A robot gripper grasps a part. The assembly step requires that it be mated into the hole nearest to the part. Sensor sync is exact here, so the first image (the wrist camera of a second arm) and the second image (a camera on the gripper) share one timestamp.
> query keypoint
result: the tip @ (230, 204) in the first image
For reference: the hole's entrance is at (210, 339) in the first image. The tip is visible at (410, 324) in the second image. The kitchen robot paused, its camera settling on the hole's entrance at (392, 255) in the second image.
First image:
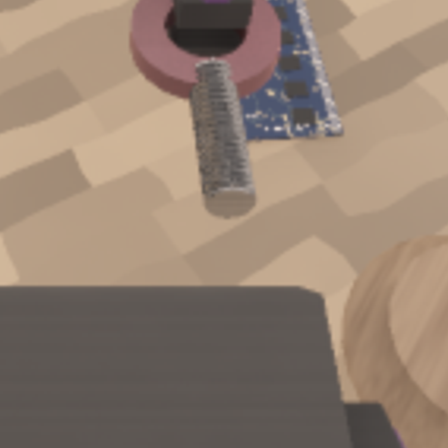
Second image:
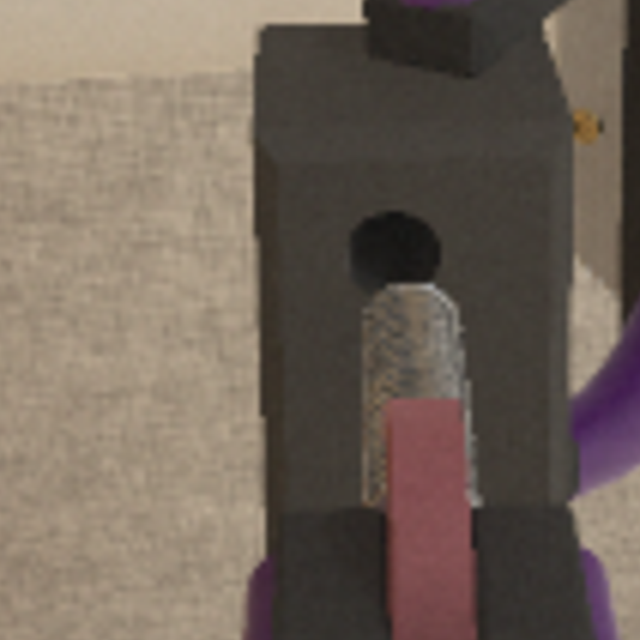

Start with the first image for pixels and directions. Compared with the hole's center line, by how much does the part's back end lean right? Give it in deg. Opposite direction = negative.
-1

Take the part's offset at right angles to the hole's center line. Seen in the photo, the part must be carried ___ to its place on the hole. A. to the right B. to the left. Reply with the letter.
B

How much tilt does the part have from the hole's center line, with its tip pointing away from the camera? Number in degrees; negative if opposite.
-1

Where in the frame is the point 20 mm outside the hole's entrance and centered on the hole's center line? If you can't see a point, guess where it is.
(196, 206)

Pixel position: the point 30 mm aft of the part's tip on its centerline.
(206, 50)

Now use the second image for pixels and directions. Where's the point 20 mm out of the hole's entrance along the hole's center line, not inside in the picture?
(405, 378)

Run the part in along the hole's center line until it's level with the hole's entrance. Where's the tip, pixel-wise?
(397, 206)

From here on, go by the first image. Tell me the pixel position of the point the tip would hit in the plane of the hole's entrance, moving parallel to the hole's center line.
(247, 337)

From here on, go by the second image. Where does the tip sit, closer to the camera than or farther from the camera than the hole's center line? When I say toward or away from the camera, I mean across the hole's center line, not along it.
closer

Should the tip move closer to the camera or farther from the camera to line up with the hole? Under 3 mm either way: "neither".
farther

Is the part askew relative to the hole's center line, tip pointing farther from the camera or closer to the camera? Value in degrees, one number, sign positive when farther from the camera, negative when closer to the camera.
-1
